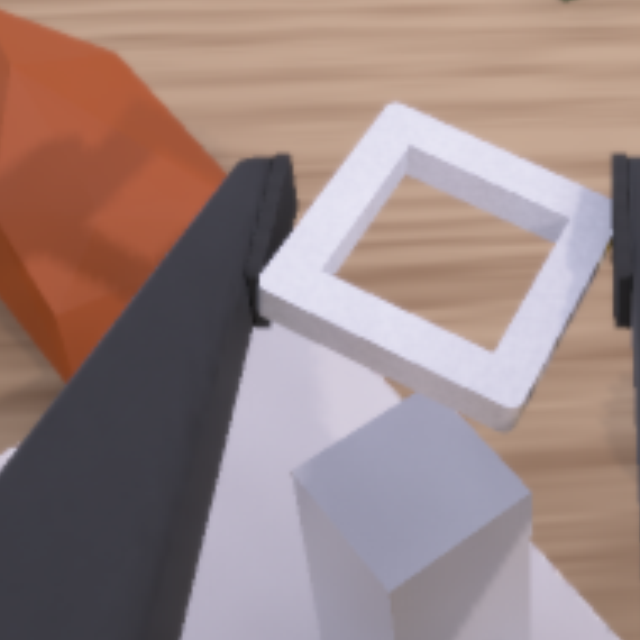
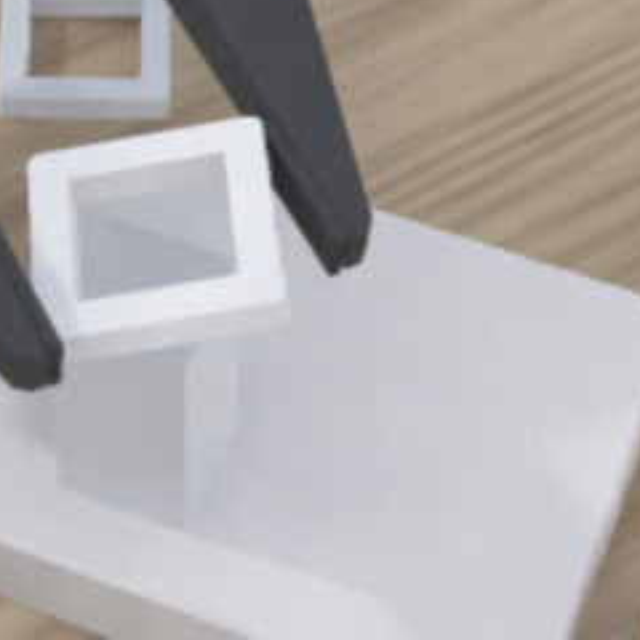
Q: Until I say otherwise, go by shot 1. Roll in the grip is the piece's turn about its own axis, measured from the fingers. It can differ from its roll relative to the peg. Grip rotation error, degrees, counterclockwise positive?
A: -23°
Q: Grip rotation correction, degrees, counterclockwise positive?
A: +23°
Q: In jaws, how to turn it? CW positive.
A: -23°
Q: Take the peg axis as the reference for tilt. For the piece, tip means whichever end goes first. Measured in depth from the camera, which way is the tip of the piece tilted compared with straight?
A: Away from the camera
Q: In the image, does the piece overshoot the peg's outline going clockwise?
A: No.
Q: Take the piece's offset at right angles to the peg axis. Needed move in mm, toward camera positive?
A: 10 mm
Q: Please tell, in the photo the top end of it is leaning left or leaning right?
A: right
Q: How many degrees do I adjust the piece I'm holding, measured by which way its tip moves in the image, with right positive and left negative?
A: 8°
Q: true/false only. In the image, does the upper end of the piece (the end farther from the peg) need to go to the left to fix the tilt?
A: true
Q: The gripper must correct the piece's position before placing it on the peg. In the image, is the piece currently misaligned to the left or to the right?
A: To the right
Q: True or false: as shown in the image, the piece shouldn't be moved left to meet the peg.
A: False
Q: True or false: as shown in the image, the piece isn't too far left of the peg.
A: True
